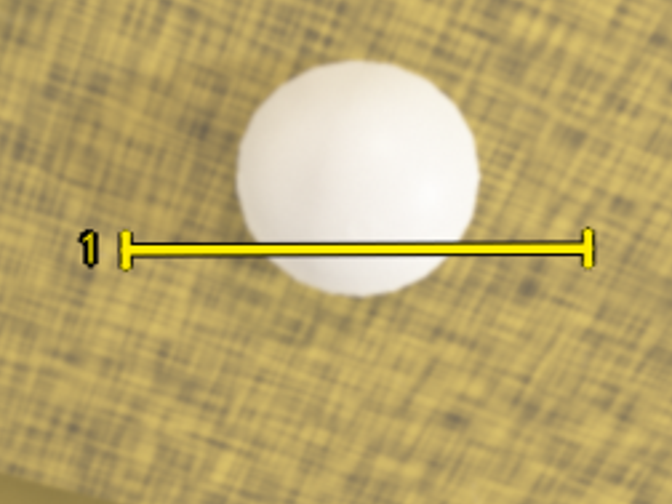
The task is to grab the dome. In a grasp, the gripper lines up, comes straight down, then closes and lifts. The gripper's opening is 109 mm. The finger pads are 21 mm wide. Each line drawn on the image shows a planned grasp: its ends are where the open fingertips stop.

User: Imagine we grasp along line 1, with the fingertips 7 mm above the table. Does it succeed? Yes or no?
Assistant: Yes
